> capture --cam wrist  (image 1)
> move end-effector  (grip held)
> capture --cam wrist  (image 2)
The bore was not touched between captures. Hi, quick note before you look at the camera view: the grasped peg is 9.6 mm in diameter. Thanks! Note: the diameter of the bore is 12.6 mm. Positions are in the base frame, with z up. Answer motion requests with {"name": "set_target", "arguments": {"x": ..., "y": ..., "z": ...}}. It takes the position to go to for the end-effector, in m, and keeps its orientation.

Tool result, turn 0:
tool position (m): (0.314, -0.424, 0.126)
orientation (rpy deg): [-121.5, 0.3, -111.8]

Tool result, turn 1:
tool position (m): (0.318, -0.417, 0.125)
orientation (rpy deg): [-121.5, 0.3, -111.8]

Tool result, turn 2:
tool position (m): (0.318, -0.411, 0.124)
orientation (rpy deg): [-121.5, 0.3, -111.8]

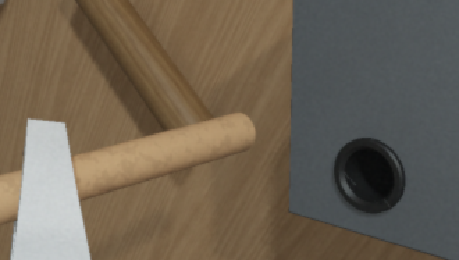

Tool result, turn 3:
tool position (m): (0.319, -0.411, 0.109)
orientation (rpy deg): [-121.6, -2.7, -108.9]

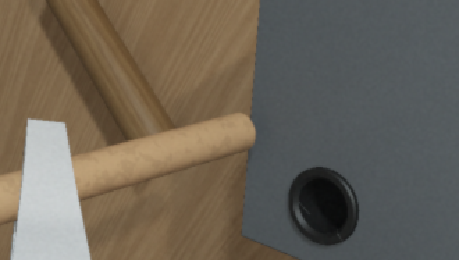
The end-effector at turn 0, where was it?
(0.314, -0.424, 0.126)

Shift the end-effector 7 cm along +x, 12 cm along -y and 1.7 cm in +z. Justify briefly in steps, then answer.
Now at (0.319, -0.411, 0.109)
Move by (0.070, -0.120, 0.017)
x: 0.319 + 0.070 = 0.389
y: -0.411 - 0.120 = -0.531
z: 0.109 + 0.017 = 0.126
Final answer: {"name": "set_target", "arguments": {"x": 0.389, "y": -0.531, "z": 0.126}}
